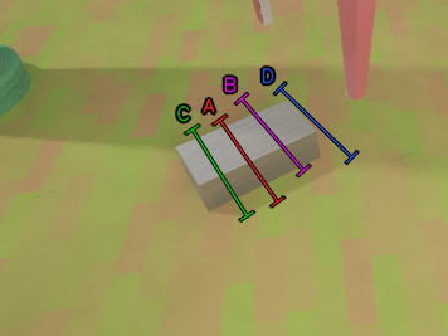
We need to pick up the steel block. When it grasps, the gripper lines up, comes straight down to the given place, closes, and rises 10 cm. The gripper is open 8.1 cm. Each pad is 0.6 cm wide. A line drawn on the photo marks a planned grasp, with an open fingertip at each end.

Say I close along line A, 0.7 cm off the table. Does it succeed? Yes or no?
Yes
